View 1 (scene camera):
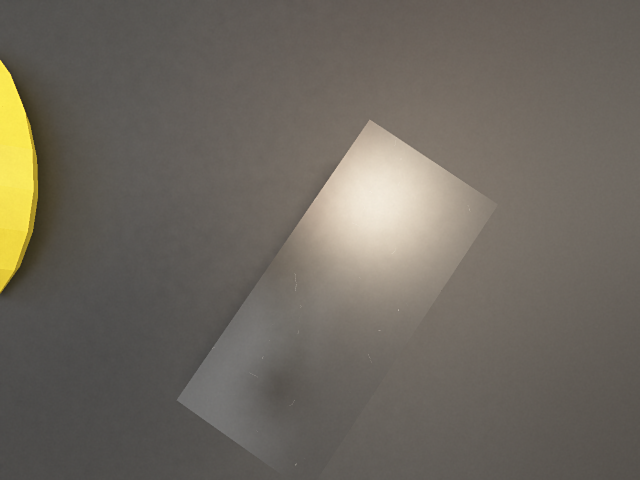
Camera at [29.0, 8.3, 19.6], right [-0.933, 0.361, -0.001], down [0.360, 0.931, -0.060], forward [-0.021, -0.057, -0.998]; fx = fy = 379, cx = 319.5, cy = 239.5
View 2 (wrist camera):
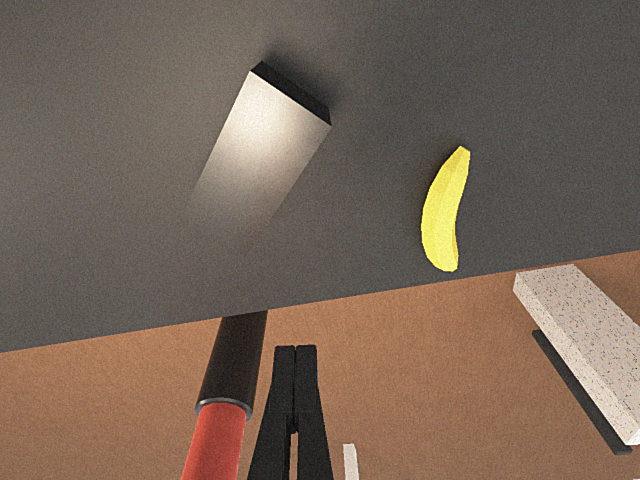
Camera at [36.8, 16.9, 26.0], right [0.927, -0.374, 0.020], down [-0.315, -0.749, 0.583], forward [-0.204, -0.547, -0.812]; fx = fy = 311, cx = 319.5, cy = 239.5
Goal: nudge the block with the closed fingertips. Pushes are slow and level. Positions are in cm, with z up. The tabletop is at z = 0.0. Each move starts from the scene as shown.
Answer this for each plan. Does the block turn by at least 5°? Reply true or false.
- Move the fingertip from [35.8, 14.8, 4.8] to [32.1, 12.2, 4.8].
false
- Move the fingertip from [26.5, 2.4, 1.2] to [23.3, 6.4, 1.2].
true
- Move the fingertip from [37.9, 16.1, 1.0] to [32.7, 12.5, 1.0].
false
